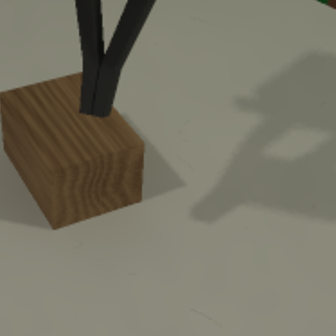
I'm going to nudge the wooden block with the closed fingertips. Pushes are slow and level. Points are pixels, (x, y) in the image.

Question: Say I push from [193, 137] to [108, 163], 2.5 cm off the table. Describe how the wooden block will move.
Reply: It slides, and turns clockwise by about 20° (seen from above).
